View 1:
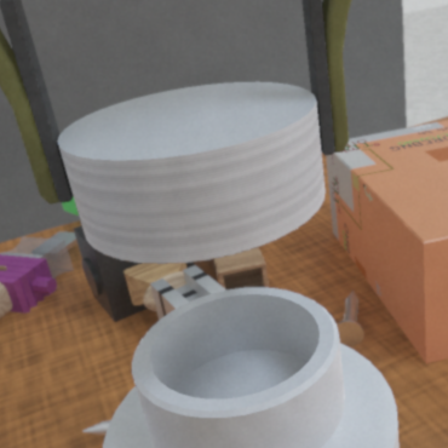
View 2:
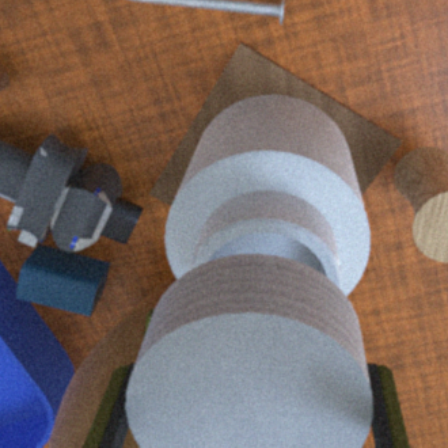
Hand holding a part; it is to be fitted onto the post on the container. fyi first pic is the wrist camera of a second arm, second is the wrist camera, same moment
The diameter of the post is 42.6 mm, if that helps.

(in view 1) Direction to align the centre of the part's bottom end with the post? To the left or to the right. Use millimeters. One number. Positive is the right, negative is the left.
0.6
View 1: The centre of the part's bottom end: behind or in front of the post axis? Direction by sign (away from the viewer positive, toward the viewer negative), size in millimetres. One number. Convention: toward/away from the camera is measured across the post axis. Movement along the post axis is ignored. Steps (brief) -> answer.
View 1: leading end at (205, 204), post at (234, 340)
View 2: leading end at (255, 342), post at (264, 287)
Let g be the gap along the axis, d the offset away from view 1's camera, and s the offset to the right in view 1
s ≈ -0.6 mm
In view 1 it looks 26.7 mm out along the axis: 0.82 g + 0.58 d = 26.7
In view 2 it looks 11.7 mm out along the axis: 0.61 g - 0.79 d - 0.06 s = 11.7
Solving: g = 27.8 mm, d = 6.7 mm
So: 6.7
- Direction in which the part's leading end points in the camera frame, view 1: [0.12, 0.89, 0.44]
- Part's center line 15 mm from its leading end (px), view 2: (250, 399)
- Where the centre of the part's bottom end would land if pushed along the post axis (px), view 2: (262, 266)
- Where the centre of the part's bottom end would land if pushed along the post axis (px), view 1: (228, 322)
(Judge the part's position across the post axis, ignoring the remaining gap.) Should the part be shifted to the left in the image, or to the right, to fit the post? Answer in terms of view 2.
It should be shifted to the right.
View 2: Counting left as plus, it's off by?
1.2 mm
